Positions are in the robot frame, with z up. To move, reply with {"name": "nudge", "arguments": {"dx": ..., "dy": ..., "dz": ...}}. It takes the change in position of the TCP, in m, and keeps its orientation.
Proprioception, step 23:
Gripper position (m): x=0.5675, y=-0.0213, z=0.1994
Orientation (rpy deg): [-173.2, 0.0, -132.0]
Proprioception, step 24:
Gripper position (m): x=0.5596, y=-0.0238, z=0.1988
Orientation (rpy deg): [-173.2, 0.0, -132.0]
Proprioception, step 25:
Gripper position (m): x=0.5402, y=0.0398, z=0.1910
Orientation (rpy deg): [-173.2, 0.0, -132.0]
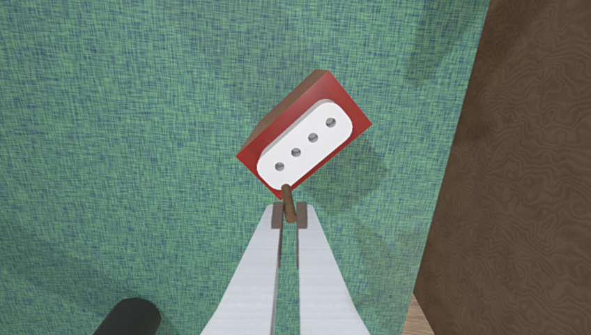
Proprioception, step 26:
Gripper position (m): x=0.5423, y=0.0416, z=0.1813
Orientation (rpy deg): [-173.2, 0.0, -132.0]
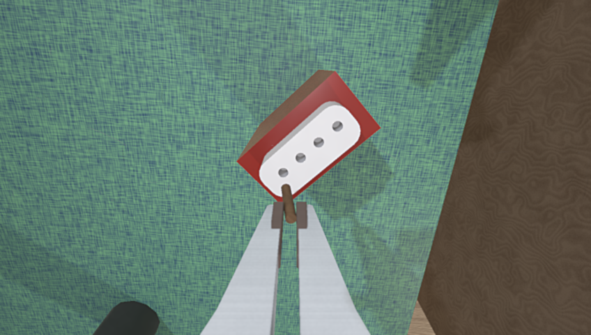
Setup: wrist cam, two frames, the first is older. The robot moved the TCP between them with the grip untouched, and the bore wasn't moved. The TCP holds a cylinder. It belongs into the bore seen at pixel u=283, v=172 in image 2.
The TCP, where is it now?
x=0.5423, y=0.0416, z=0.1813
